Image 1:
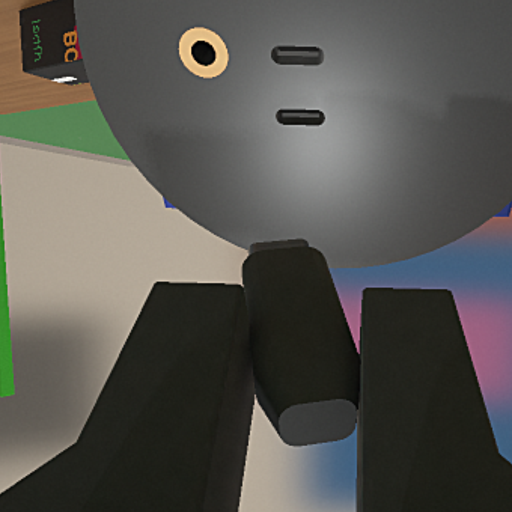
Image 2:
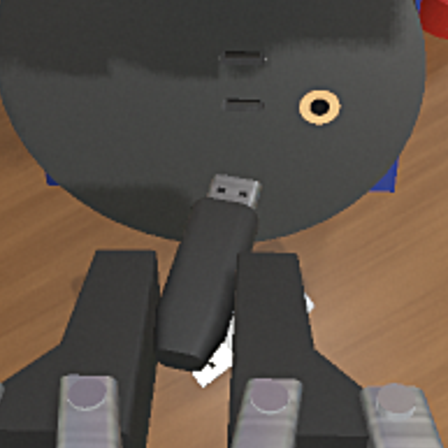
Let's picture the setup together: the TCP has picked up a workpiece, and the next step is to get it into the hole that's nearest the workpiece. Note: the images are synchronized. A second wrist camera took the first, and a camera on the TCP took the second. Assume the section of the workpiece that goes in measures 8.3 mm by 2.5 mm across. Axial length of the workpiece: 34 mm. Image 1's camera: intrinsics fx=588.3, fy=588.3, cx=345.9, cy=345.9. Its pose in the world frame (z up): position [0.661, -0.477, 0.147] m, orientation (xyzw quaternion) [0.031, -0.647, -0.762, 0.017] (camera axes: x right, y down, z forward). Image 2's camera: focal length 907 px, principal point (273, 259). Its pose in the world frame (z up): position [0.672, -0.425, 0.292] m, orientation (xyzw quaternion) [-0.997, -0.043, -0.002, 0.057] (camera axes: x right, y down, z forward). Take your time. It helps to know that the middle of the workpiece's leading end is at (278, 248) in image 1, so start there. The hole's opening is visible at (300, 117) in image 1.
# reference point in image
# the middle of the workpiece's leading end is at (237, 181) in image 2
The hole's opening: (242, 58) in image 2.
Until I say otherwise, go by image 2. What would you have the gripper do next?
Swing the workpiece's rear end 11° right and 13° toward the camera, pivoting on its tip. Move the workpiece 0.10 cm toward the camera. Then guide it straight in.
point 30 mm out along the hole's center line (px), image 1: (286, 223)
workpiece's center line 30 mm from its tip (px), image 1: (311, 394)
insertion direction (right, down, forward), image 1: [0.02, -0.76, 0.65]
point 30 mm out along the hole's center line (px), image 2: (236, 151)
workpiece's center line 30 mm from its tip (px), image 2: (186, 337)
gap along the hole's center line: 3.67 cm
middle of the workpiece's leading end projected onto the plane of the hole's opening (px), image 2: (244, 63)
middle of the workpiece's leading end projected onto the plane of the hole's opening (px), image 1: (297, 112)
